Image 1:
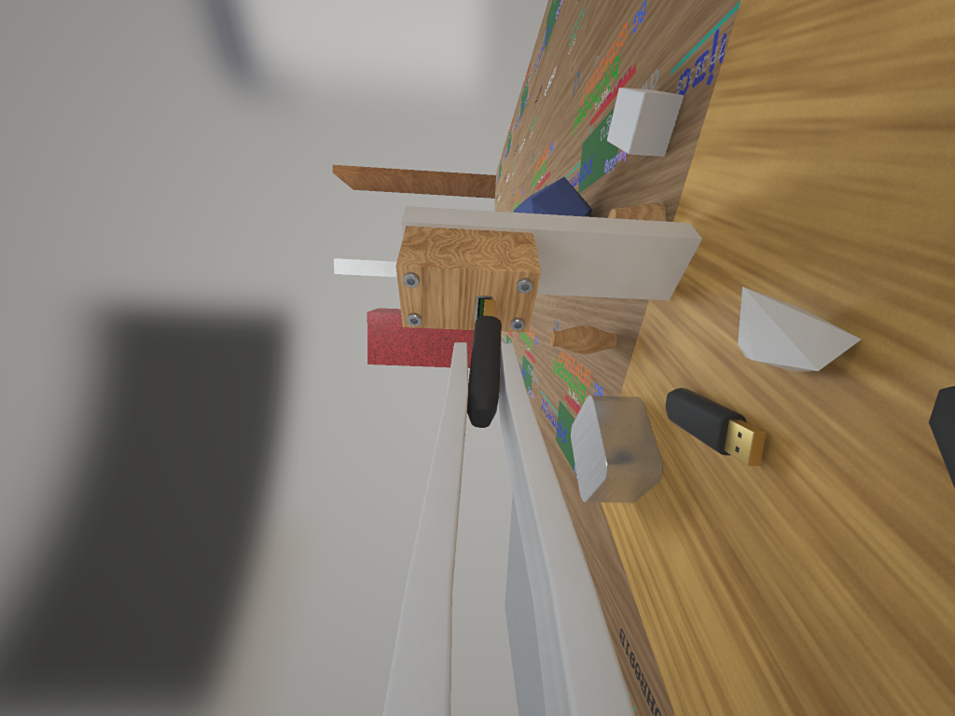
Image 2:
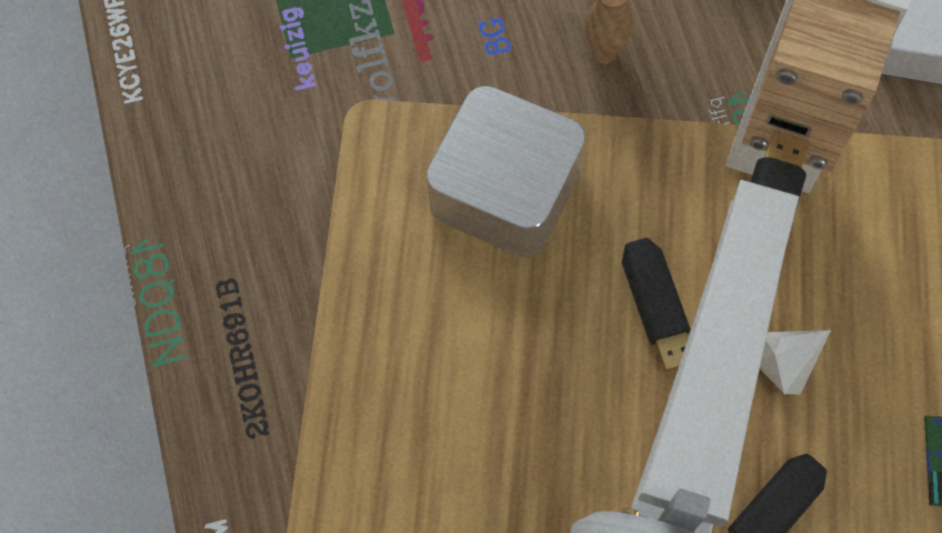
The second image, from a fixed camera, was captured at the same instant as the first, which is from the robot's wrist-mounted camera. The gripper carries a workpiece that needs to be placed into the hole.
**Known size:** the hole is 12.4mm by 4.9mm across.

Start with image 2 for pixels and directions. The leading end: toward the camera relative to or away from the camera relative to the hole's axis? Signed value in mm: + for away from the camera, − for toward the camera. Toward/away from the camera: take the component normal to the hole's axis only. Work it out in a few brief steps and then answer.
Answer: Image 2: leading end at (790, 138), hole at (788, 125)
Image 1: leading end at (489, 310), hole at (483, 309)
Let g be the gap along the axis, d the offset away from image 2's camera, and s the offset to the right in image 2
s ≈ 1.9 mm
In image 2 it looks 3.7 mm out along the axis: 0.86 g + 0.51 d = 3.7
In image 1 it looks 2.2 mm across the axis (right is positive): 1.0 d + 0.03 s = 2.2
Solving: g = 3.0 mm, d = 2.1 mm
Answer: +2.1
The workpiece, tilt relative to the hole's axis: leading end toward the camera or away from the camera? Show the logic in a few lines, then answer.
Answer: If it were straight, the workpiece would be seen about 60° from end-on
It's seen about 56° from end-on
Its tail end leans 60 - 56 = 4° toward the camera, so its leading end points away from the camera
Answer: away
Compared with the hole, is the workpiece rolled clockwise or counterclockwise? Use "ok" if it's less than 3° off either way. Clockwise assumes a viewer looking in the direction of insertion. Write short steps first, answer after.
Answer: Across its leading end, its midline runs from (772, 133) to (808, 144)
Matched to the hole, that would run from (772, 133) to (808, 144)
So it's rolled about 0°
Answer: ok
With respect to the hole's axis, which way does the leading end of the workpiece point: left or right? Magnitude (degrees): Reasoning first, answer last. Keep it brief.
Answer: Leading end at (790, 138)
10 mm back along its center line: (782, 163)
If it were straight, that would be at (782, 164)
The difference has a component of 0.5 px right
At about 3.18 px/mm, that's 0.5 / 3.18 = 0.2 mm
Its tail end leans asin(0.2 / 10) = 1° that way, so its leading end points left
Answer: left, 1°
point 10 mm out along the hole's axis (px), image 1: (483, 325)
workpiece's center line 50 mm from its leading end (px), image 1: (481, 412)
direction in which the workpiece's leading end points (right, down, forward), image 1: [0.06, -0.72, 0.70]
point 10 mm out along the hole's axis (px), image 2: (780, 151)
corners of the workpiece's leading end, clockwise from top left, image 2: (774, 129), (810, 140), (807, 147), (771, 136)
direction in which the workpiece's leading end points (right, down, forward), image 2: [0.35, -0.84, 0.41]
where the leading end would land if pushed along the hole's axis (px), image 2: (793, 130)
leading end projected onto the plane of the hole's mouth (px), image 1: (488, 306)
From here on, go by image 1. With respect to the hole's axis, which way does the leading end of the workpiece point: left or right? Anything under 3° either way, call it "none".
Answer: right
